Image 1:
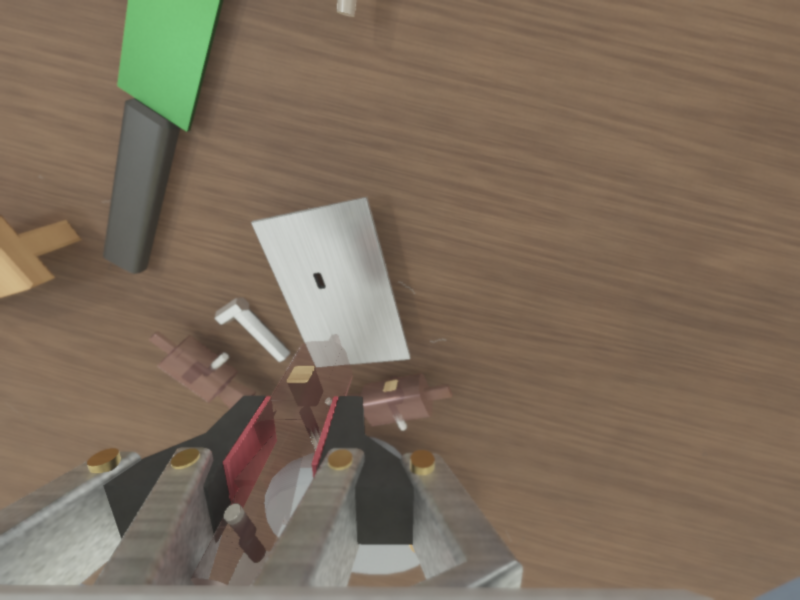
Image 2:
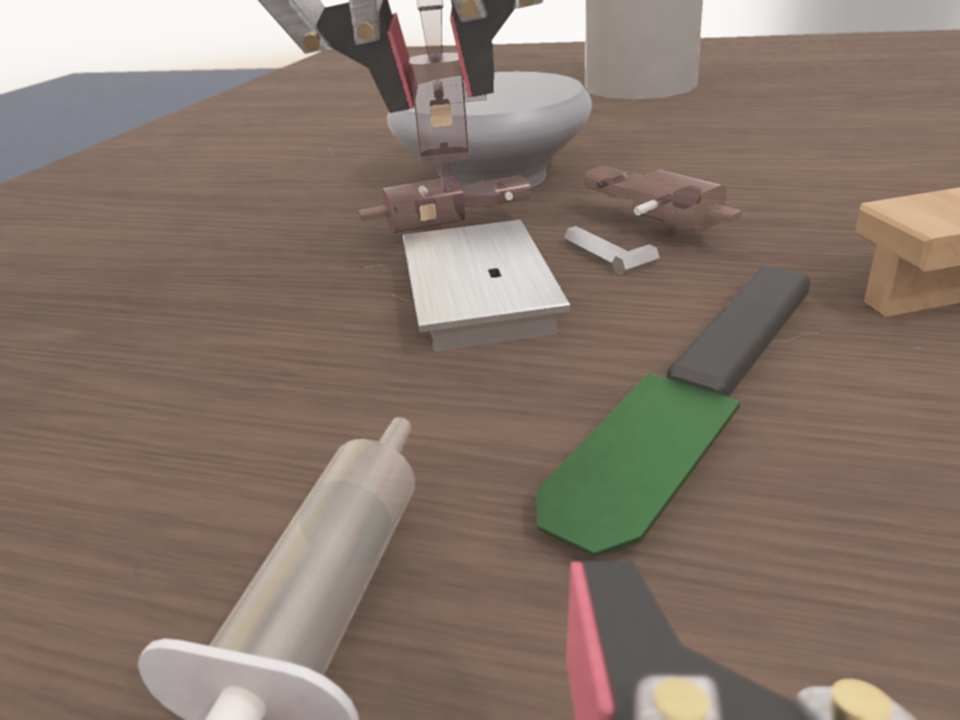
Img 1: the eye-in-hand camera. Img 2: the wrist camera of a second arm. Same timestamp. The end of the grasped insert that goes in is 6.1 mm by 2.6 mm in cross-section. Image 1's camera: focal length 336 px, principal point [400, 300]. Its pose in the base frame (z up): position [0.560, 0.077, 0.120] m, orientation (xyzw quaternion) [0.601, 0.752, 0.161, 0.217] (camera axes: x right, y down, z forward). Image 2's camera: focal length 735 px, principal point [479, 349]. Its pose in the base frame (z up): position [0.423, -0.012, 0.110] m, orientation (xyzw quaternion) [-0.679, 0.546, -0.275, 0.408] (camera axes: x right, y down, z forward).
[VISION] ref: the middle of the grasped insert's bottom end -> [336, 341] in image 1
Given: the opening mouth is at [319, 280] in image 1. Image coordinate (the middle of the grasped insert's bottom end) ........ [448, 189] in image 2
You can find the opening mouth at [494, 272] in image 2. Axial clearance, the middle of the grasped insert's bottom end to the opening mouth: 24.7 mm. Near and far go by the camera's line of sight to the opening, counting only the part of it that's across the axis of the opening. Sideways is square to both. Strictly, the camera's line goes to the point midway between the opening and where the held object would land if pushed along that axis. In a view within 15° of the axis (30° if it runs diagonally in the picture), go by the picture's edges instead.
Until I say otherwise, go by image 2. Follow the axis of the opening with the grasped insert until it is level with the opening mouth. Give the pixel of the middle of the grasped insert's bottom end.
[455, 262]
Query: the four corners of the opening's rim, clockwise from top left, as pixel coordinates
[487, 269], [498, 267], [502, 276], [491, 278]
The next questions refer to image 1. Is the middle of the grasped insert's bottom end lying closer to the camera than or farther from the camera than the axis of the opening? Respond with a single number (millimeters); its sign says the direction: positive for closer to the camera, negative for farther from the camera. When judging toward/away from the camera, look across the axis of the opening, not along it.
-0.4
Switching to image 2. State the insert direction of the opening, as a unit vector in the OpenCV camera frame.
[0.07, 0.85, 0.52]
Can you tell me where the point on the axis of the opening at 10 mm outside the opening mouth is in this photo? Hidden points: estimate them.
[492, 243]
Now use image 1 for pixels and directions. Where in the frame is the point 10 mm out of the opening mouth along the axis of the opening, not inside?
[310, 293]
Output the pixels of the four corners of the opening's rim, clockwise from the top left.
[312, 273], [320, 272], [326, 288], [318, 289]
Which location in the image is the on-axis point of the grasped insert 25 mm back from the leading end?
[309, 400]
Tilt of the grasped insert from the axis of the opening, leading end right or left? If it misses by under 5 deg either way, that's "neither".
neither
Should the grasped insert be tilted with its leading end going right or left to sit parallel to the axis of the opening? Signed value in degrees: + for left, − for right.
-1
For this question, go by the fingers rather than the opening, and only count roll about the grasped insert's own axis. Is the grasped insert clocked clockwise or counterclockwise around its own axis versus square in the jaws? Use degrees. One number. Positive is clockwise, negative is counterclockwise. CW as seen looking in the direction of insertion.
-9
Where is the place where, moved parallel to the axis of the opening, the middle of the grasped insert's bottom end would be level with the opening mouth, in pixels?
[355, 302]
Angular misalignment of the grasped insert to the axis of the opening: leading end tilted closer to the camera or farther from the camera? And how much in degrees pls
1 deg closer
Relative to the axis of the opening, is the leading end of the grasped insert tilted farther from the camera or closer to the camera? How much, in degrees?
1 deg closer
